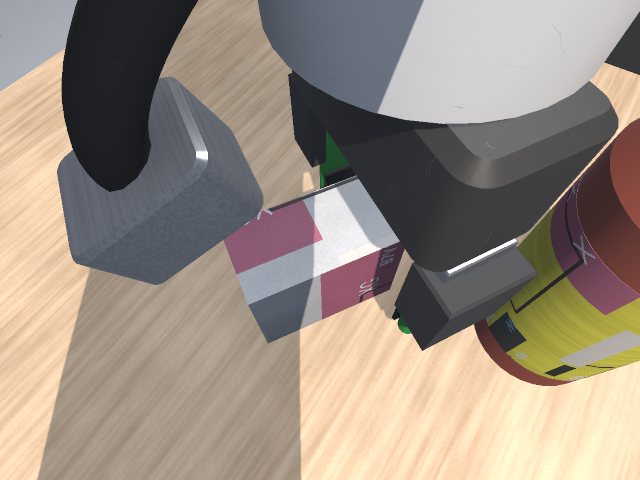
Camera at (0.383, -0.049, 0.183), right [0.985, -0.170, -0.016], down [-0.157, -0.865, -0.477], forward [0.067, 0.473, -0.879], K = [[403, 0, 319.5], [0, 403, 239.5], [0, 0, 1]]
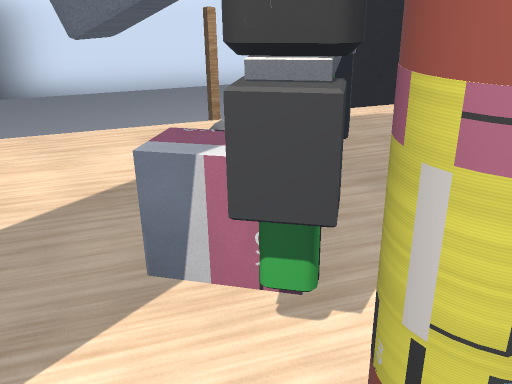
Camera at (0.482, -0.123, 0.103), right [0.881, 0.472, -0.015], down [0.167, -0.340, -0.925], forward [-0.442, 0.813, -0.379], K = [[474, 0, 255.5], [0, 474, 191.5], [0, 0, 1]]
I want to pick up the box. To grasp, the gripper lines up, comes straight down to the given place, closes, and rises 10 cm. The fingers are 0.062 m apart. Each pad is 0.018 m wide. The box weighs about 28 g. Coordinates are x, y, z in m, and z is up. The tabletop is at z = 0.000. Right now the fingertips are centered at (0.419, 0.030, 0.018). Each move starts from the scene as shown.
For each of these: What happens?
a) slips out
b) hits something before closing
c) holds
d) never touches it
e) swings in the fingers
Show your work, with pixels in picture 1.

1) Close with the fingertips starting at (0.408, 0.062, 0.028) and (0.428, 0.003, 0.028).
Open fingertips: (336, 183) and (412, 291)
Their height above the table: 0.028 m
Way in: clear.
The fingers overlap it by 0.024 m from their tips.
Width at the pads: 0.034 m
Once gripped, the pads press on it head-on.
Weight: about 28 g
Center of mass: (314, 262), 0.028 m horizontally from the middle of where it's gripped
The pads can hold that.
Answer: c

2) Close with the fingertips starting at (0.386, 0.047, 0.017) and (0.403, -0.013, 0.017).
Open fingertips: (296, 230) and (358, 348)
Their height above the table: 0.017 m
Way in: clear.
The fingers overlap it by 0.036 m from their tips.
Width at the pads: 0.033 m
Once gripped, the pads press on it head-on.
Weight: about 28 g
Center of mass: (314, 262), 0.001 m horizontally from the middle of where it's gripped
The pads can hold that.
Answer: c

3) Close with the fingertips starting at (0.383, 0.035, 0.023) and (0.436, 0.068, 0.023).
Open fingertips: (293, 246) and (389, 172)
Their height above the table: 0.023 m
Way in: a finger hits the box at (300, 229).
Answer: b

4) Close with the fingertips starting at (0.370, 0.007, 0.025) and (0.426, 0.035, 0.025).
Open fingertips: (272, 310) and (386, 230)
Their height above the table: 0.025 m
Way in: a finger hits the box at (269, 296).
Answer: b

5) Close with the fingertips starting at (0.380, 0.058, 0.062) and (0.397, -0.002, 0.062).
Open fingertips: (271, 151) and (344, 284)
Their height above the table: 0.062 m
Way in: clear.
Between the pads: nothing. They close 0.010 m short of it.
Answer: d
